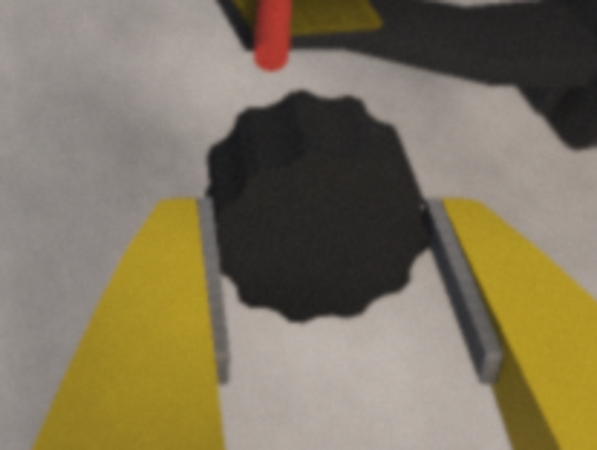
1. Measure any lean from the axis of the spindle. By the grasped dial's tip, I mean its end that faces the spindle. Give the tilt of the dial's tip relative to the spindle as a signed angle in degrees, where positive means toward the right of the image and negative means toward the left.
-9°
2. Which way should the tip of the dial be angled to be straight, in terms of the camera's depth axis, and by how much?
Toward the camera, 5°
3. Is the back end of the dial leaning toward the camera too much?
Yes
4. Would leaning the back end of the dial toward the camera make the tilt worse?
Yes
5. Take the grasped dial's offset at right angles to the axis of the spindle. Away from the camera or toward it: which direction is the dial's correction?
Toward the camera.
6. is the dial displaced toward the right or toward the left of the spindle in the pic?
toward the right
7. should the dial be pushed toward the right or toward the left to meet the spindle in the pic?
toward the left
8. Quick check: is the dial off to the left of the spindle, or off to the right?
It's off to the right.
